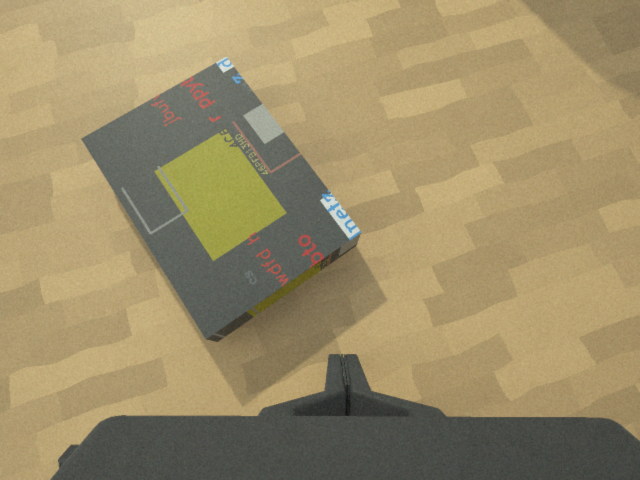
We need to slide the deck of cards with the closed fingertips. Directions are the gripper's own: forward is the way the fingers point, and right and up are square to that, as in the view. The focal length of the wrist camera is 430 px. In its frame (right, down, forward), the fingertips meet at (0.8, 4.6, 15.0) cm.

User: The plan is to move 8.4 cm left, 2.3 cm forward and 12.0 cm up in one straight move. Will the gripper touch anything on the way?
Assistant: Yes

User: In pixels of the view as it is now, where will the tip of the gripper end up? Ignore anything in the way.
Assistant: (107, 19)

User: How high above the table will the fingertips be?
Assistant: 3.8 cm
